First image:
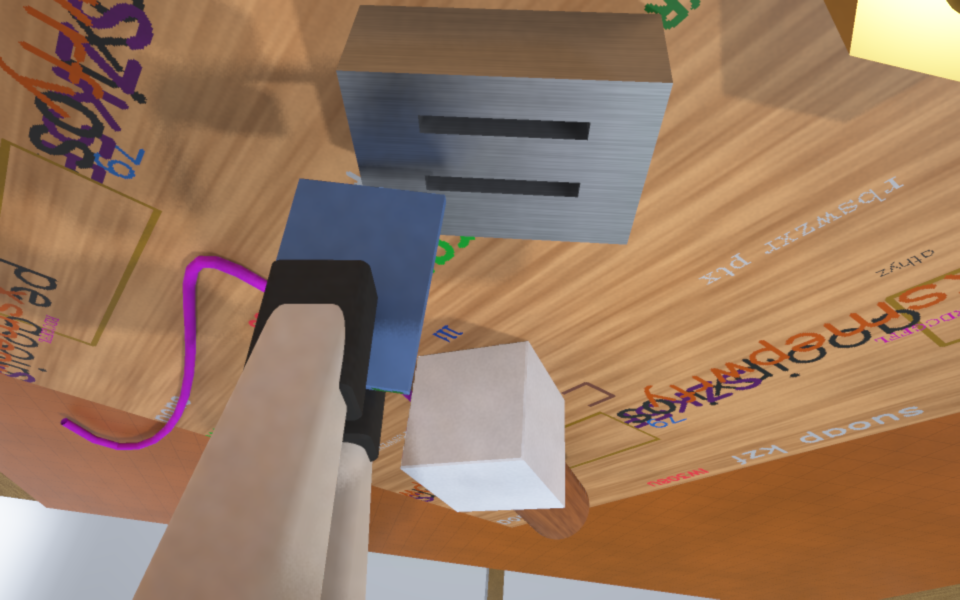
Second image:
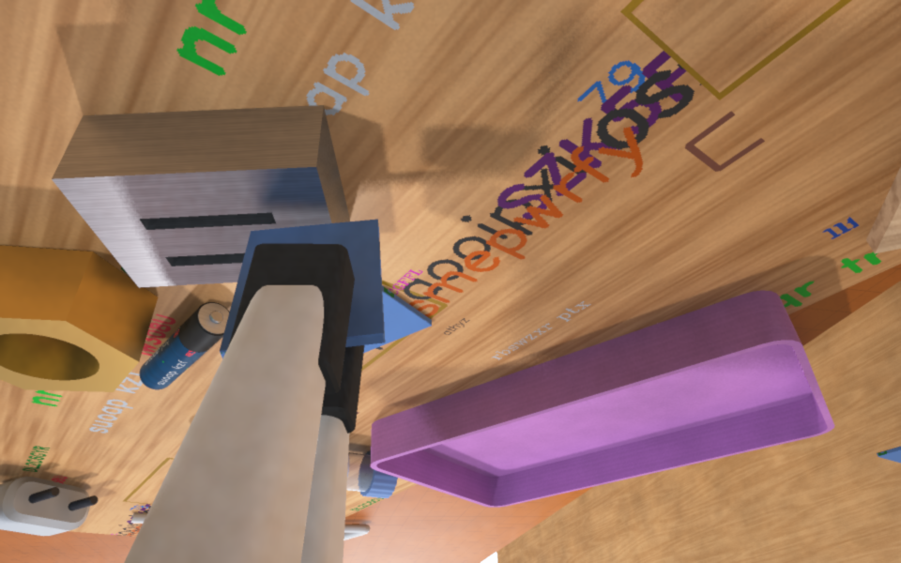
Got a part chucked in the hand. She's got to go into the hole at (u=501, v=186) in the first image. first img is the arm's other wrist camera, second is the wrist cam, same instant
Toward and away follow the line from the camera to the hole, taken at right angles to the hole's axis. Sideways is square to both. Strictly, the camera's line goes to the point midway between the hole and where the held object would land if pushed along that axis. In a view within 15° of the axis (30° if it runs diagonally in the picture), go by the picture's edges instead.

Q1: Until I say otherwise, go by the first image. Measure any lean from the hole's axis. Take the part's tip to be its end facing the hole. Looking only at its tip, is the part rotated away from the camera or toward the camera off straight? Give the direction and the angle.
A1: Toward the camera, 16°

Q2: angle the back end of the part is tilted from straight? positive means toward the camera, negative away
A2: -16°

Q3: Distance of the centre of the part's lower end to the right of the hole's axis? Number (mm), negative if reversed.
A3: -20

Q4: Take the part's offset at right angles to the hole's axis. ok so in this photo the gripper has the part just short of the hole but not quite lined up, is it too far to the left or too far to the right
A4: too far to the left

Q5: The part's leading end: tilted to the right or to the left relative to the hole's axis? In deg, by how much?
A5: right, 1°

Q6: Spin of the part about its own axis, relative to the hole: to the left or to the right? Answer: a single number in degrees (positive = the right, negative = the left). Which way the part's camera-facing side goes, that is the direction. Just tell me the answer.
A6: 0
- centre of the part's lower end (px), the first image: [373, 189]
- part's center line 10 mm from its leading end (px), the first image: [359, 244]
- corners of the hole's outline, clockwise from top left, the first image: [424, 175], [580, 182], [578, 197], [426, 190]
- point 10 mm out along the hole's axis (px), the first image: [498, 232]
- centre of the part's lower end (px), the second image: [316, 228]
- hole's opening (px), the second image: [208, 221]
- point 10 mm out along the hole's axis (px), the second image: [198, 262]
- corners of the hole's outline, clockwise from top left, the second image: [138, 218], [271, 212], [276, 223], [146, 230]
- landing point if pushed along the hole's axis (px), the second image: [317, 218]
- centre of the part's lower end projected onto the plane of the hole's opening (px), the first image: [375, 177]

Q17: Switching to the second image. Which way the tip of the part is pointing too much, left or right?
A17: It points too much to the right.

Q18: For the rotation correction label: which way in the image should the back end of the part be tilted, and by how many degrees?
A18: Right, 2°
